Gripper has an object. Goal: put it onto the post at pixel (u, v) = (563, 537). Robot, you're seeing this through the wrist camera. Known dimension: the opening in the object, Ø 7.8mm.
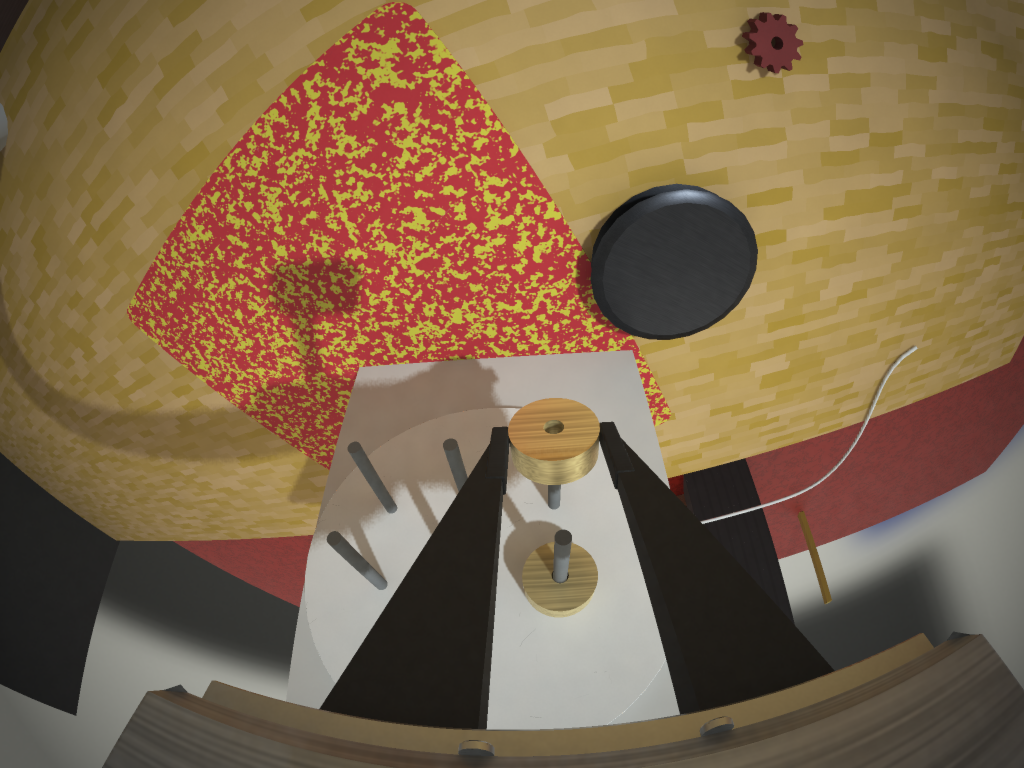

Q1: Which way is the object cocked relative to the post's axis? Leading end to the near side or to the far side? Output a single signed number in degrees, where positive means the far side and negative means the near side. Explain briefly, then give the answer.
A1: Leading end at (554, 451)
10 mm back along its center line: (554, 433)
If it were straight, that would be at (555, 437)
The difference has a component of 3.5 px to the far side
At about 2.13 px/mm, that's 3.5 / 2.13 = 1.6 mm
Its tail end leans asin(1.6 / 10) = 9° that way, so its leading end points to the near side
So: -9
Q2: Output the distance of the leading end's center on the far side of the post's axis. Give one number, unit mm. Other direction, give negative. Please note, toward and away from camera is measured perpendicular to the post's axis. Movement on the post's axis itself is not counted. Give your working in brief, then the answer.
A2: Leading end at (554, 451), post at (563, 537)
Gap along the axis ≈ 4.7 mm
Pushed straight on, it lands at (554, 458)
Its miss has a component of 78.7 px to the far side
Scale that way ≈ 2.28 px/mm
Offset = 78.7 / 2.28 = 34.5 mm
So: 34.5
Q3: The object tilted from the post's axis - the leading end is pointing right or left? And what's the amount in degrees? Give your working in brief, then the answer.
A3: Leading end at (554, 451)
10 mm back along its center line: (554, 433)
If it were straight, that would be at (555, 437)
The difference has a component of 1.1 px left
At about 2.64 px/mm, that's 1.1 / 2.64 = 0.4 mm
Its tail end leans asin(0.4 / 10) = 2° that way, so its leading end points right
So: 2° right
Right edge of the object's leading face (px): (598, 451)
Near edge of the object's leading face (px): (553, 485)
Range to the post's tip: 16.1 cm
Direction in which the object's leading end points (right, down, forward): [0.10, 0.79, 0.60]
